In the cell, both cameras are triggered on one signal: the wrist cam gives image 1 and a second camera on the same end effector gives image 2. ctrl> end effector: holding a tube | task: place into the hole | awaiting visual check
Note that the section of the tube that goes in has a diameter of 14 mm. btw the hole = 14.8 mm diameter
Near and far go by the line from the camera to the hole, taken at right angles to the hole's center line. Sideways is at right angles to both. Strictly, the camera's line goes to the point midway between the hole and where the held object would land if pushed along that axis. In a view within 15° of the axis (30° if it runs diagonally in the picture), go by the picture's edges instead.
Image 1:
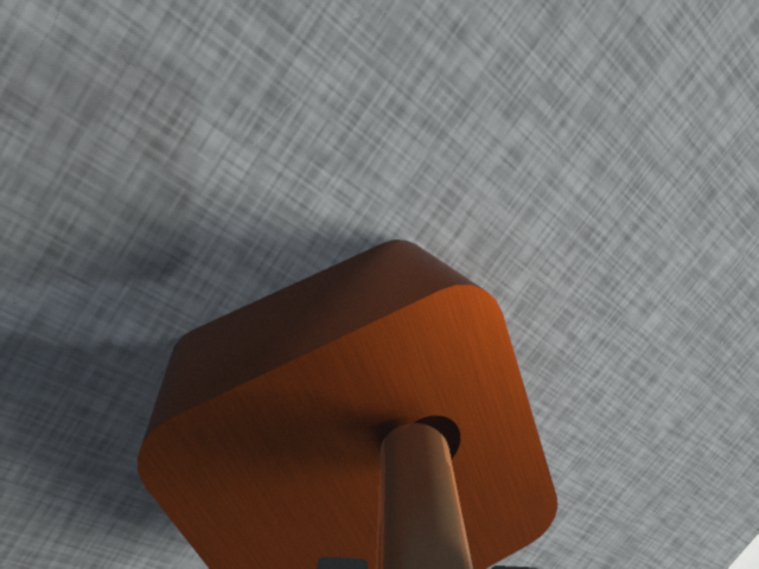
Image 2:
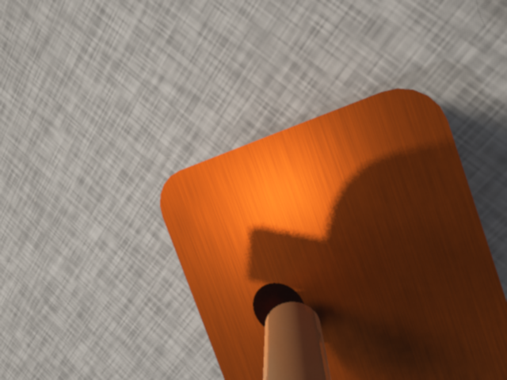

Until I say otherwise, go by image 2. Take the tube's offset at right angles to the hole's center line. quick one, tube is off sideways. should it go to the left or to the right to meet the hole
to the left
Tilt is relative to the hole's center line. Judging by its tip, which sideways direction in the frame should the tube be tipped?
Right
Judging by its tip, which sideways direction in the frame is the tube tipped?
Left
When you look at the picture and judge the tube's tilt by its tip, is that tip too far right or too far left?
The tip is too far left.
